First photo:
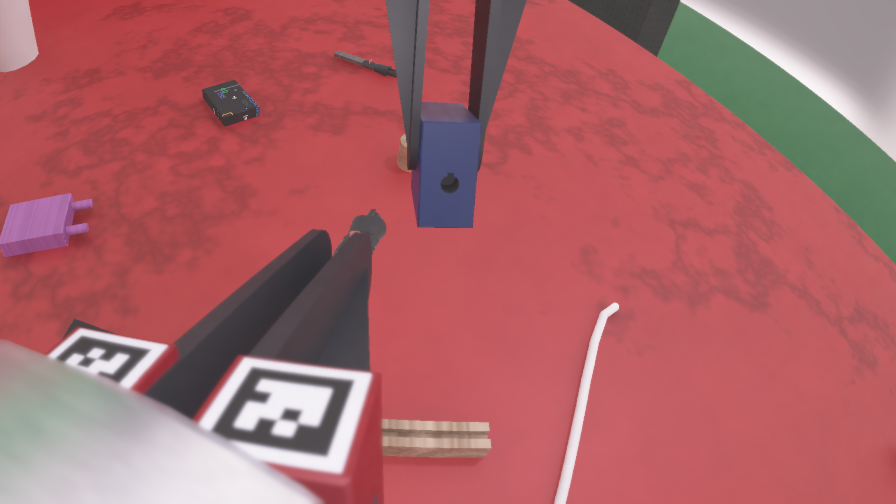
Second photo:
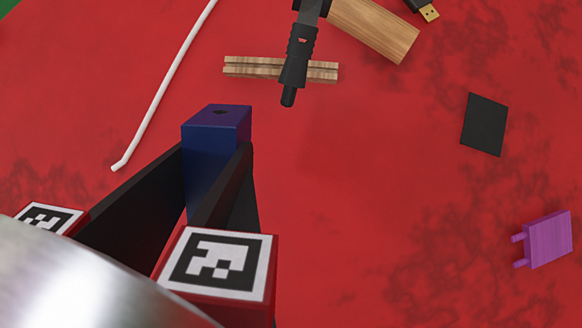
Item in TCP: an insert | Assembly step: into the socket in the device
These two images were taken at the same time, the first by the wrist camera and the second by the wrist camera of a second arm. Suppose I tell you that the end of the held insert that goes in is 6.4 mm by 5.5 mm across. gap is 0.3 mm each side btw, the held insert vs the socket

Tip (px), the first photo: (374, 218)
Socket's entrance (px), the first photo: (449, 184)
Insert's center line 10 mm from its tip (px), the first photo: (368, 228)
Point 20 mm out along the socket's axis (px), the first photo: (458, 205)
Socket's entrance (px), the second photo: (220, 111)
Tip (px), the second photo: (286, 105)
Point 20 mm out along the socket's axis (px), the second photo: (221, 58)
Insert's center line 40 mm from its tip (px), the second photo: (310, 7)
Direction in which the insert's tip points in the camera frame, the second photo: [-0.23, 0.88, 0.41]
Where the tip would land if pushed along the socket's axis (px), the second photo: (286, 108)
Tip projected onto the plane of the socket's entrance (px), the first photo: (374, 217)
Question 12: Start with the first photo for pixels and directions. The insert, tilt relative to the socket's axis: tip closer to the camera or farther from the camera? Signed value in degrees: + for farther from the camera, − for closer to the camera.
5
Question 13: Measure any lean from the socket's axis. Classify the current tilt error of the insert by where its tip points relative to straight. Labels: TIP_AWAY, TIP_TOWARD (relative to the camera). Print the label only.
TIP_AWAY
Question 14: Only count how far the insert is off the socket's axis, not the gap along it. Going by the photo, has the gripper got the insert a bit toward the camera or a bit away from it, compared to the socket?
A bit away from the camera, 7.2 mm.
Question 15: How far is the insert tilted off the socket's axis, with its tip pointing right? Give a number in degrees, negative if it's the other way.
9
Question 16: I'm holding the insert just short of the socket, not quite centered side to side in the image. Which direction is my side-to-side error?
Leftward.
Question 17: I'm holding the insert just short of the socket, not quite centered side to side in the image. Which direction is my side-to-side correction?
Rightward.
